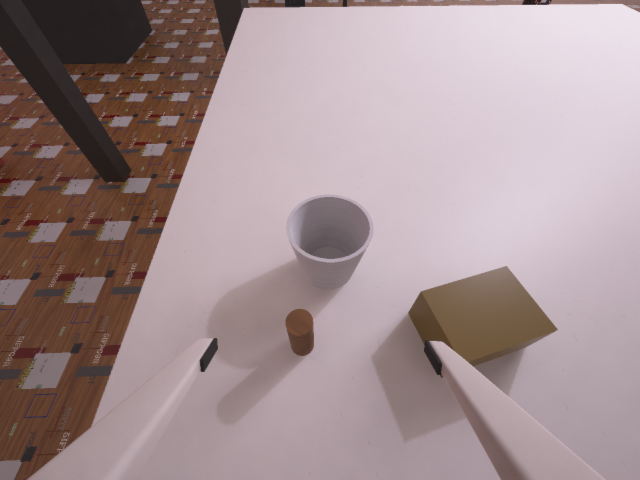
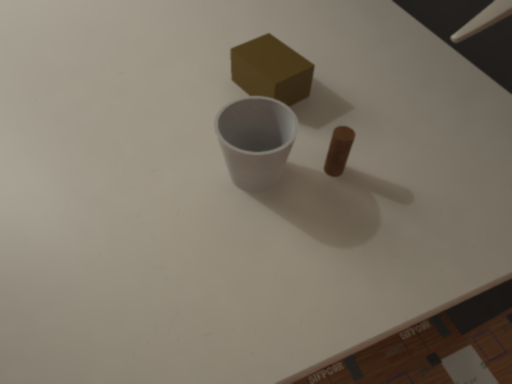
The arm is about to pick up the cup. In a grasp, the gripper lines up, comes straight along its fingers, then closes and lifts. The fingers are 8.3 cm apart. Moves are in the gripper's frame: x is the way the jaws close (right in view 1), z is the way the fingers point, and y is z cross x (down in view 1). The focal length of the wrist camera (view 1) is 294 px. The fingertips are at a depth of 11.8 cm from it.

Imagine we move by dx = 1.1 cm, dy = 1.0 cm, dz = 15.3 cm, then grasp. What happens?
It slips out as the fingers close.
